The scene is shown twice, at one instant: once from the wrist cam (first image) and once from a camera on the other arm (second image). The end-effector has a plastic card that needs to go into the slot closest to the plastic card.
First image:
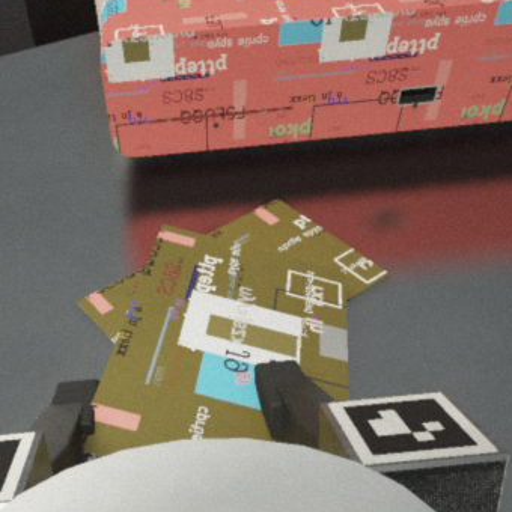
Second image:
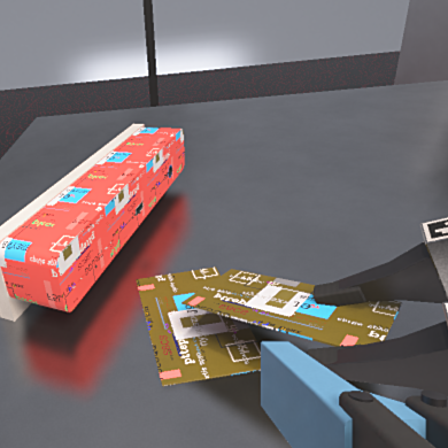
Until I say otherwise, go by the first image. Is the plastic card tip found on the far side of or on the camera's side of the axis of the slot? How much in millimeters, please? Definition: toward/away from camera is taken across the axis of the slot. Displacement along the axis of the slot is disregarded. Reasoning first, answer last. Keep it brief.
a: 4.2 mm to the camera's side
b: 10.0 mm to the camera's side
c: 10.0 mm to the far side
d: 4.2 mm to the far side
The first image: tip at (253, 248), slot at (215, 115)
The second image: tip at (208, 284), slot at (94, 261)
Let g be the gap along the axis, d the offset away from the first image's camera, and s the offset to the right in the first image
s ≈ 2.1 mm
In the first image it looks 36.3 mm out along the axis: 0.47 g + 0.88 d - 0.01 s = 36.3
In the second image it looks 63.8 mm out along the axis: 0.89 g + 0.35 d + 0.28 s = 63.8
Solving: g = 69.4 mm, d = 4.2 mm
Answer: d
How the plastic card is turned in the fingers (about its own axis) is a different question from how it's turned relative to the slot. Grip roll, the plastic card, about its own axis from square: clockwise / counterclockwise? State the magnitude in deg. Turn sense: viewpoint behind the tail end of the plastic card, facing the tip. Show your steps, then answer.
Across its tip, its midline runs from (167, 226) to (339, 271)
Square in the fingers, that would run from (166, 246) to (345, 251)
So it's rolled about 15° clockwise
Answer: clockwise, 15 degrees
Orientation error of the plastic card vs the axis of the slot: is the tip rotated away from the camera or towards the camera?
away
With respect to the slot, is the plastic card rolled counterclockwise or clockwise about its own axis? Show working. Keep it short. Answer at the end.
Across its tip, its midline runs from (167, 226) to (339, 271)
Matched to the slot, that would run from (166, 244) to (345, 253)
So it's rolled about 13° clockwise
Answer: clockwise
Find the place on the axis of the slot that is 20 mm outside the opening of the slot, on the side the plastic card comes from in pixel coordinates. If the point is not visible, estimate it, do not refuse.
(222, 145)
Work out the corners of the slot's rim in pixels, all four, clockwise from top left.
(141, 120), (290, 106), (289, 110), (141, 124)
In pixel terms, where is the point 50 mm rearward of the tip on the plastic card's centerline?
(234, 361)
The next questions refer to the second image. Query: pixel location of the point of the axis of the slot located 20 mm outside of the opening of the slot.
(124, 267)
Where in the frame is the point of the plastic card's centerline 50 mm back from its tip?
(301, 306)
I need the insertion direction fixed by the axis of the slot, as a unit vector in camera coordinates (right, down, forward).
[-0.90, -0.11, 0.43]
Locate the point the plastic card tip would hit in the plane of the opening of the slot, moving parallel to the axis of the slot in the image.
(97, 264)
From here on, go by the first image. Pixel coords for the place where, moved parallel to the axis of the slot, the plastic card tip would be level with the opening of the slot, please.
(224, 125)
